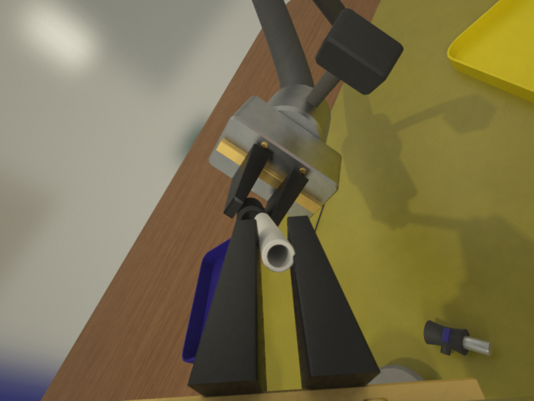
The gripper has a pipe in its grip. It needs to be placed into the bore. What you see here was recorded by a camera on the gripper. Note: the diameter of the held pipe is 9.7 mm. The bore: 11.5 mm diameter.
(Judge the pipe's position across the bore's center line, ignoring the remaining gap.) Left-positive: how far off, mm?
-6.0 mm

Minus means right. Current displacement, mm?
-6.0 mm

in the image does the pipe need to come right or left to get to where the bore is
left

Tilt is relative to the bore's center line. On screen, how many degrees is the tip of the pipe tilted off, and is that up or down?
5.1°, down
